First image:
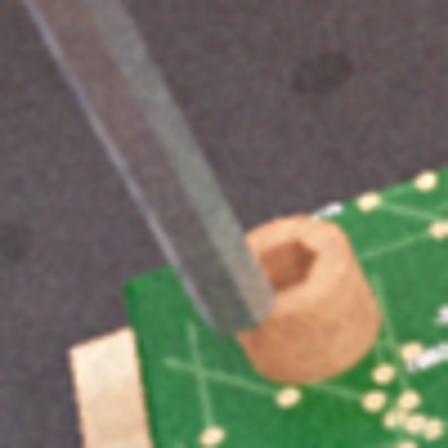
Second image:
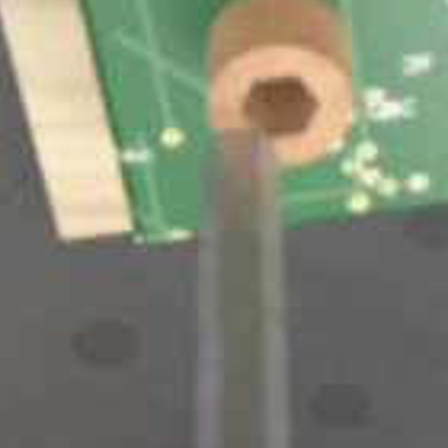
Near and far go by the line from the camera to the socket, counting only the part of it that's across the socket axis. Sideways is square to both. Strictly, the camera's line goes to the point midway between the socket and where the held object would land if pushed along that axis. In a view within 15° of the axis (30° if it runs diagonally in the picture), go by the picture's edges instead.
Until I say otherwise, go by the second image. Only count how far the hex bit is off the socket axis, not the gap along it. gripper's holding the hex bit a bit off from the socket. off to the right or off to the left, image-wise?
to the left
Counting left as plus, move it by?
-2.9 mm
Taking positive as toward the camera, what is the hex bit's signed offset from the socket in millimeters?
-3.8 mm
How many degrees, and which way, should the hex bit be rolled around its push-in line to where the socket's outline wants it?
8° counterclockwise.
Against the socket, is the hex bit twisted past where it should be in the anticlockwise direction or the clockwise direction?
clockwise
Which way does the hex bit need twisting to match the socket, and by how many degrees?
Counterclockwise, 8°
